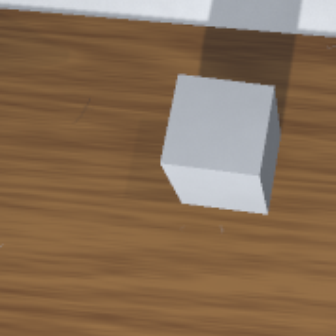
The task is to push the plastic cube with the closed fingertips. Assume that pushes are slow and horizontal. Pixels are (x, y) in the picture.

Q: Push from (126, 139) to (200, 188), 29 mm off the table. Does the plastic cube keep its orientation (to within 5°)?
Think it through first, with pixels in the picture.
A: In the picture, it goes mostly right.
The center of mass is at (225, 148). Projected to the push's height, it's at (222, 137).
The push's line passes below the center of mass.
Pushing right, below the center of mass, turns it counterclockwise.
Answer: No
